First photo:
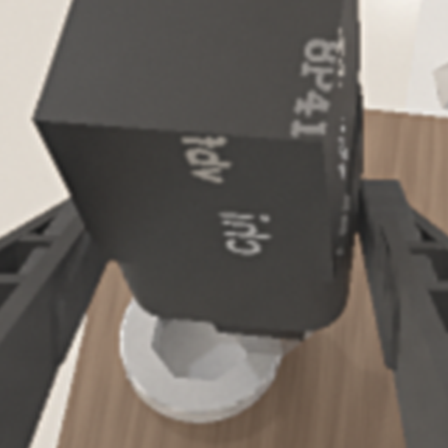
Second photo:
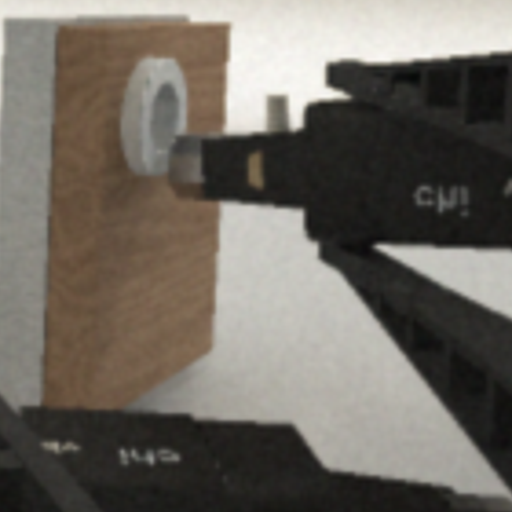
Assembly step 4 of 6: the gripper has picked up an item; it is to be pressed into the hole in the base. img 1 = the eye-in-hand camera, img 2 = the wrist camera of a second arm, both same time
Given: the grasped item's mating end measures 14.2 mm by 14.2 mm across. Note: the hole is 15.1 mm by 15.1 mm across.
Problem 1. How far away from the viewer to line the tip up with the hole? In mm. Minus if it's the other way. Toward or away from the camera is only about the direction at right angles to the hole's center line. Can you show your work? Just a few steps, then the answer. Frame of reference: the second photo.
The second photo: tip at (180, 166), hole at (165, 117)
The first photo: tip at (271, 313), hole at (201, 333)
Let g be the gap along the axis, d the offset away from the second photo's camera, and s the offset downward in the second photo
s ≈ 10.2 mm
In the second photo it looks 4.4 mm out along the axis: 0.93 g + 0.38 d - 0.01 s = 4.4
In the first photo it looks 1.6 mm out along the axis: 0.38 g + 0.85 d - 0.36 s = 1.6
Solving: g = 2.8 mm, d = 4.9 mm
=> -4.9
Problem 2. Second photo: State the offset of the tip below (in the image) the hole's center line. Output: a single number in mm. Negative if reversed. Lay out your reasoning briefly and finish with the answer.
Tip at (180, 166), hole at (165, 117)
Gap along the axis ≈ 2.8 mm
Pushed straight in, it lands at (168, 164)
Its miss has a component of 46.6 px toward the bottom of the picture
Scale that way ≈ 4.56 px/mm
Offset = 46.6 / 4.56 = 10.2 mm
=> 10.2
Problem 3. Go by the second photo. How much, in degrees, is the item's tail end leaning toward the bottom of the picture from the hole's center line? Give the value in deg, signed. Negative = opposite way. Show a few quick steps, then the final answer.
Tip at (180, 166)
50 mm back along its center line: (425, 168)
If it were straight, that would be at (424, 193)
The difference has a component of 24.9 px toward the top of the picture
At about 5.11 px/mm, that's 24.9 / 5.11 = 4.9 mm
Its tail end leans asin(4.9 / 50) = 6° that way, so its tip points toward the bottom of the picture
=> -6
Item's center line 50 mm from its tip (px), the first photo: (235, 140)
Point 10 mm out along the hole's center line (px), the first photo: (198, 308)
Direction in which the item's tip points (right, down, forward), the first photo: [0.03, 0.55, 0.83]
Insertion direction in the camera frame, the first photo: [-0.07, 0.54, 0.84]
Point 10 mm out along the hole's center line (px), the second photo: (209, 121)
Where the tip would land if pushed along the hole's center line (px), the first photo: (271, 320)
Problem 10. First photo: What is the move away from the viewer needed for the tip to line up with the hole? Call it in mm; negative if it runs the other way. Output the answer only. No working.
-1.5
